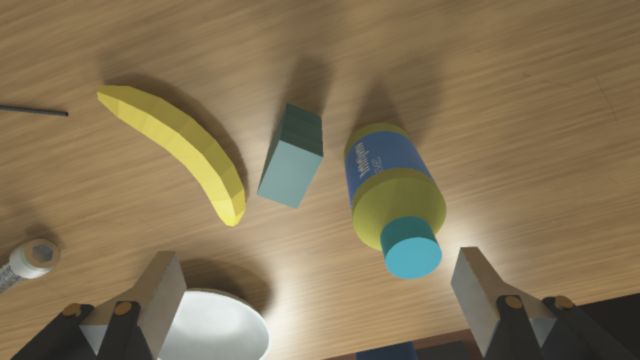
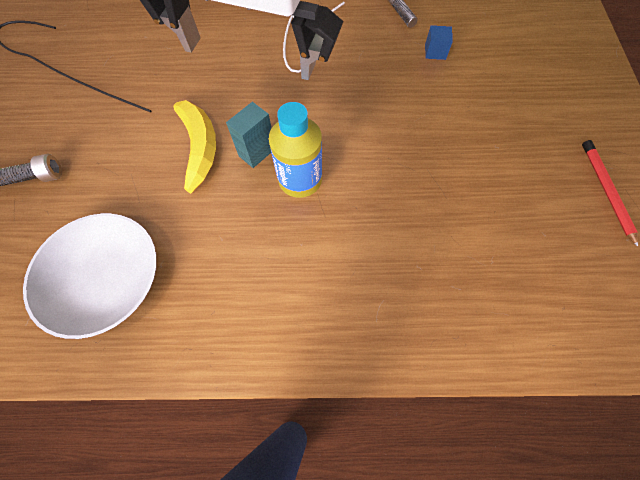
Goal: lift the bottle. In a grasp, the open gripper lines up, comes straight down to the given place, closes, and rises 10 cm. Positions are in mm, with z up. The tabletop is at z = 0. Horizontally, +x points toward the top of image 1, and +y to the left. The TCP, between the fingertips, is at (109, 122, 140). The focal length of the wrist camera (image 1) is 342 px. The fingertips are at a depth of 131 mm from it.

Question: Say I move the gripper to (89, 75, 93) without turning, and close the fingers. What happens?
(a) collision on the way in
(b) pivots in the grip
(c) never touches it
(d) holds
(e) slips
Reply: d
